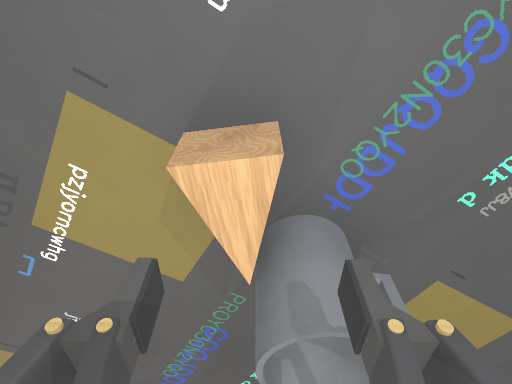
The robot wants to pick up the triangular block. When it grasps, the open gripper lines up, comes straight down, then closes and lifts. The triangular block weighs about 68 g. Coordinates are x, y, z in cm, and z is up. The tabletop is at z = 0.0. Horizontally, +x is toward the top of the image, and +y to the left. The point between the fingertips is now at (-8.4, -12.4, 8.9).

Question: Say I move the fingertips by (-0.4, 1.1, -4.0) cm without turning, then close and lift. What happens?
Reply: The fingers miss it, and close on air.

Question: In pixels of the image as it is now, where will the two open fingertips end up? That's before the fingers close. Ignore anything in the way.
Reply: (160, 220) and (300, 221)

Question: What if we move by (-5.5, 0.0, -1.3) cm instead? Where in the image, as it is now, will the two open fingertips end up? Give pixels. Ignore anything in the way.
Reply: (184, 326) and (319, 326)

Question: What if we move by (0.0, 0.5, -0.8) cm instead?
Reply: (154, 260) and (324, 261)

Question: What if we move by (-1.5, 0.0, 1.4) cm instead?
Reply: (159, 328) and (343, 329)

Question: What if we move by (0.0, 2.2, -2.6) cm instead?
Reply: (128, 233) and (281, 234)

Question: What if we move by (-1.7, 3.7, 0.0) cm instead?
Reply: (83, 302) and (251, 303)

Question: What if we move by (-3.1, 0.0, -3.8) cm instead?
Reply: (188, 260) and (317, 261)

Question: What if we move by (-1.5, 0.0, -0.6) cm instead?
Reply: (170, 287) and (332, 288)

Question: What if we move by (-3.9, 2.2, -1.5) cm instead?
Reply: (138, 303) and (279, 304)
